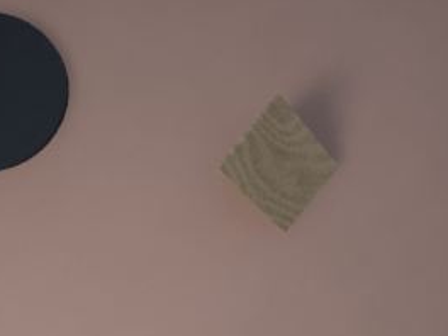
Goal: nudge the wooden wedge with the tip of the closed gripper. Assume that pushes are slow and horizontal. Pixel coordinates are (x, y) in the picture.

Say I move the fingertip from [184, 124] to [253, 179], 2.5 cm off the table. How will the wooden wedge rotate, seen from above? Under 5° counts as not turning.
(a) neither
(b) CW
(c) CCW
c

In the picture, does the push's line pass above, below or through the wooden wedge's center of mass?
Below it

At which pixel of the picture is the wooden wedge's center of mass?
[271, 162]
